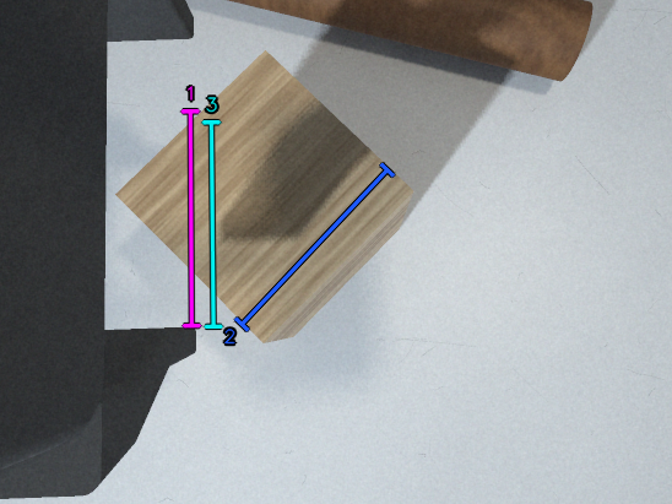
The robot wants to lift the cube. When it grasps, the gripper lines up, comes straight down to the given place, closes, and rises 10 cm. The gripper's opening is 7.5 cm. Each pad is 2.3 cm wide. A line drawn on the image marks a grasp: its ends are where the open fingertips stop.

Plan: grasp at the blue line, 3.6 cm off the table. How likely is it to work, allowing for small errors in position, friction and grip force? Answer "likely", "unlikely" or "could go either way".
likely
